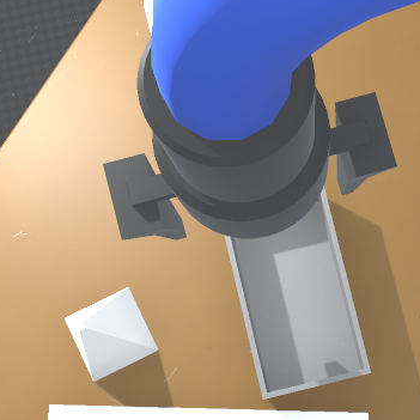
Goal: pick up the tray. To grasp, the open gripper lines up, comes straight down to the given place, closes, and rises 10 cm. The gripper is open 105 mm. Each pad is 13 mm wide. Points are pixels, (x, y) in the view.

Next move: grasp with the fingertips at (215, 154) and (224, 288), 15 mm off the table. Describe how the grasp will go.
It slips out as the fingers close.
